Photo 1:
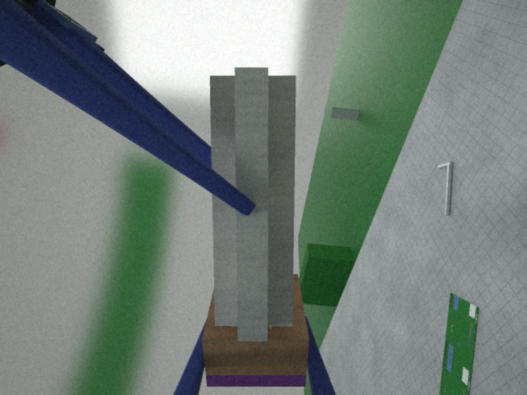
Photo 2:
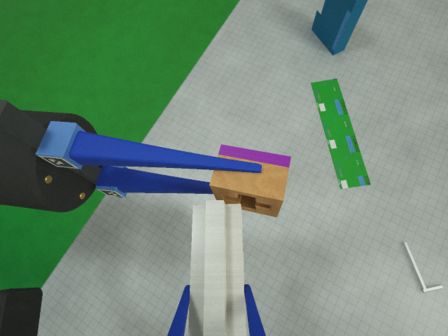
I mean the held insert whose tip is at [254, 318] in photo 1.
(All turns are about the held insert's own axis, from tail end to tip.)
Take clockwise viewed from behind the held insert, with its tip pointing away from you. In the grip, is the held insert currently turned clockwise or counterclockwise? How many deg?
counterclockwise, 6°

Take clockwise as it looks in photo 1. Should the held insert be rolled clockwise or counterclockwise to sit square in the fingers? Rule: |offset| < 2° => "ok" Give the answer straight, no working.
clockwise

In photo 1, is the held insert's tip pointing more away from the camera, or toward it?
away

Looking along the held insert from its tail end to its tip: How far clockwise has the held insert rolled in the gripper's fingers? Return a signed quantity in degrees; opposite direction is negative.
-6

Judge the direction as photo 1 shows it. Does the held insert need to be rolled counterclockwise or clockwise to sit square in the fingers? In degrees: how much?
clockwise, 6°
